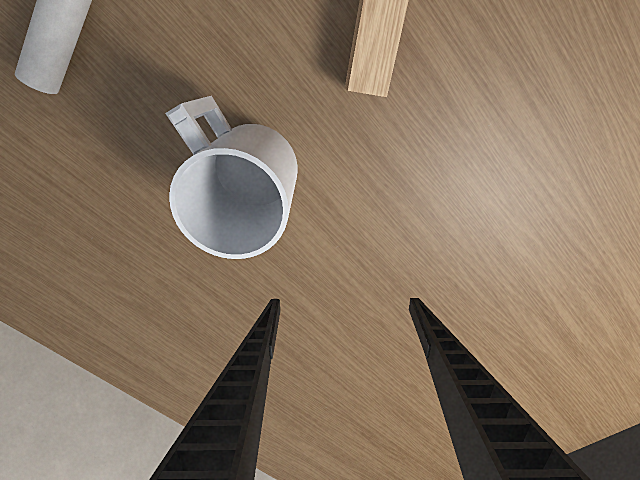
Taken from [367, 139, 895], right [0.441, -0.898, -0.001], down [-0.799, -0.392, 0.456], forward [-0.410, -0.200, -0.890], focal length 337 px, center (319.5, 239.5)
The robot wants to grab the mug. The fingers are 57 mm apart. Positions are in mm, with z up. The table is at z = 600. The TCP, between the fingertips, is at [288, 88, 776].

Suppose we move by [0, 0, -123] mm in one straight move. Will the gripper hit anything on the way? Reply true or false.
true

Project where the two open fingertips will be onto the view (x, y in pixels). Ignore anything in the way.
[297, 204] and [371, 203]

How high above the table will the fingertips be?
53 mm
